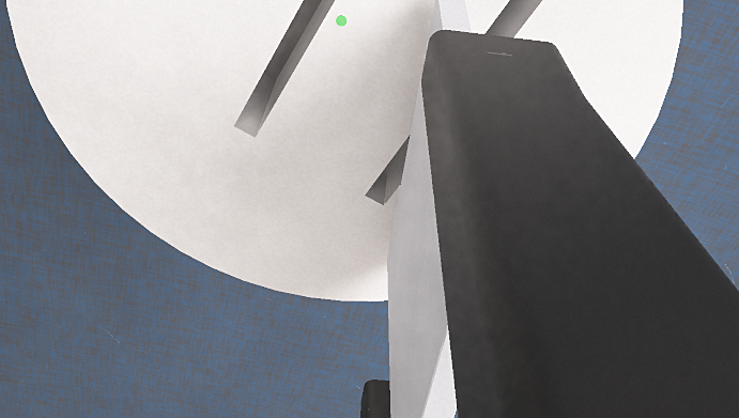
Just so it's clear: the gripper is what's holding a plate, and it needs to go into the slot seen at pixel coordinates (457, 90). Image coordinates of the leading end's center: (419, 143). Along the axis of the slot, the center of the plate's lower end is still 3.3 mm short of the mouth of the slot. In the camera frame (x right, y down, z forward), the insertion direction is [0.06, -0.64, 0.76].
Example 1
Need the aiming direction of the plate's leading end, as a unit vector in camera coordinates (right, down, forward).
[-0.01, -0.68, 0.73]

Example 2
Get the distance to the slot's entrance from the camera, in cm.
15.2 cm

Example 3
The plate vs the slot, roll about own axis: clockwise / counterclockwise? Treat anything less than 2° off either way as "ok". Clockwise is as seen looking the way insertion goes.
counterclockwise

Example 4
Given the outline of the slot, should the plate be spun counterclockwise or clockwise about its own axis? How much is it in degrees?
24° clockwise

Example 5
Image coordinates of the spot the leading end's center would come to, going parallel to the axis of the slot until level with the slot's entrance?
(420, 134)

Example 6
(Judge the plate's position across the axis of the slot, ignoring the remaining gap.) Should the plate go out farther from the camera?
No

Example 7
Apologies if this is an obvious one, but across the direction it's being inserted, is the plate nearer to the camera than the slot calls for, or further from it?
further

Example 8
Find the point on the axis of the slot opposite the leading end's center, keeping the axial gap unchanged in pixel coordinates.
(458, 98)

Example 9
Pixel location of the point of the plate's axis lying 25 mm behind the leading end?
(426, 223)

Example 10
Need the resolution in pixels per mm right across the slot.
5.2

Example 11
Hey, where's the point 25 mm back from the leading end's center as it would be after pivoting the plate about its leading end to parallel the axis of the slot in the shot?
(416, 218)

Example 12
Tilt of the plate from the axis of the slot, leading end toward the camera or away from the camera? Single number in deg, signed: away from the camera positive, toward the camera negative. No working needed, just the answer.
-3

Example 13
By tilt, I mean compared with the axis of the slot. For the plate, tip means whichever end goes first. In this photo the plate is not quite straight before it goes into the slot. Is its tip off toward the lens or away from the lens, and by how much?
Toward the lens, 3°

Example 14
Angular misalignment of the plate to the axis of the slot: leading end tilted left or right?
left
